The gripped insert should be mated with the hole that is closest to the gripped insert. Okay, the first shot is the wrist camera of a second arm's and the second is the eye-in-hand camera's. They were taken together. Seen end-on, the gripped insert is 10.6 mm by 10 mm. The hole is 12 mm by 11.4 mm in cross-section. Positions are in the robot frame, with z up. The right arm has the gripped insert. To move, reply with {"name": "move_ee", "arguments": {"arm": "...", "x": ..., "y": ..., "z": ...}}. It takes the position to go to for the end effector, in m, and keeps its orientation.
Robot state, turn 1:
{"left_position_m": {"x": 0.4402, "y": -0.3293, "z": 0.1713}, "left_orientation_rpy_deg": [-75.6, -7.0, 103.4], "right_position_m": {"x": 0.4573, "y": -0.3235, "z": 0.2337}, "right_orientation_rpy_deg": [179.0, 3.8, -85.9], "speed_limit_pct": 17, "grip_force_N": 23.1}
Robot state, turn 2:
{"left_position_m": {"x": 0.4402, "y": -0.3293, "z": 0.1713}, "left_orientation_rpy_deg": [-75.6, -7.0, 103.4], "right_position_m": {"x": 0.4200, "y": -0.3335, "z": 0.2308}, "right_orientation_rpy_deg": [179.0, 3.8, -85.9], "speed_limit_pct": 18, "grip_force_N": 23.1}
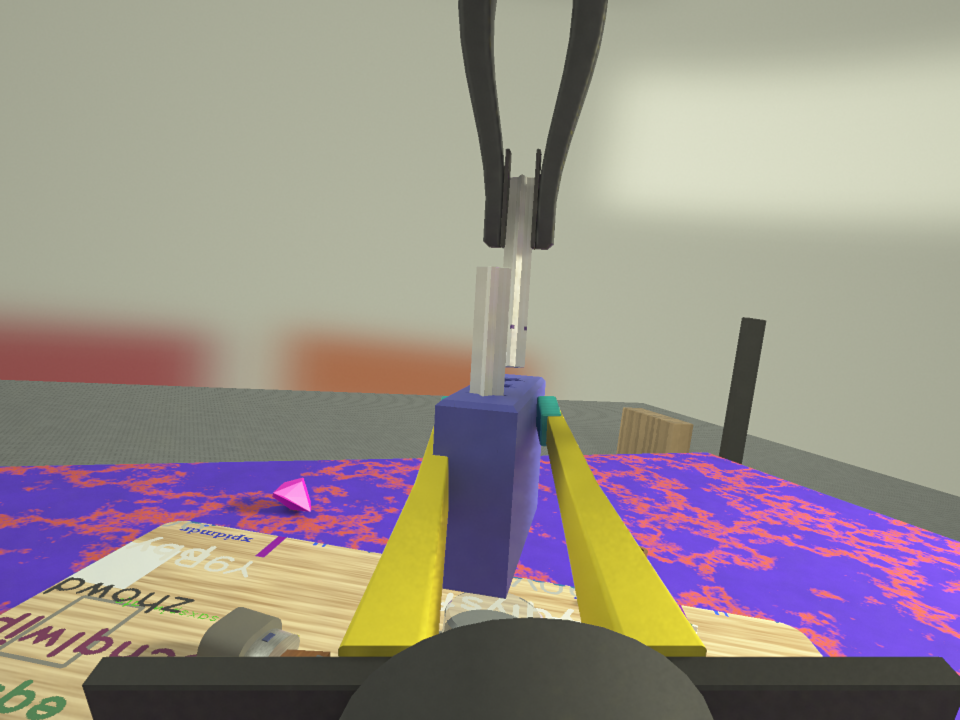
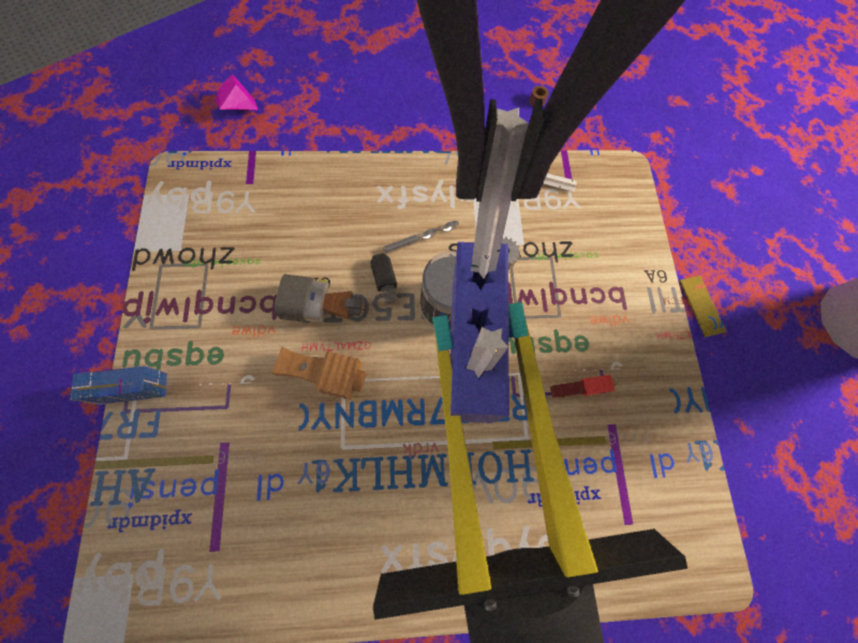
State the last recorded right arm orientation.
[179.0, 3.8, -85.9]
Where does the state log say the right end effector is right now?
{"x": 0.4200, "y": -0.3335, "z": 0.2308}
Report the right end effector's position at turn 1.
{"x": 0.4573, "y": -0.3235, "z": 0.2337}
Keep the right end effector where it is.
{"name": "move_ee", "arguments": {"arm": "right", "x": 0.4200, "y": -0.3335, "z": 0.2308}}
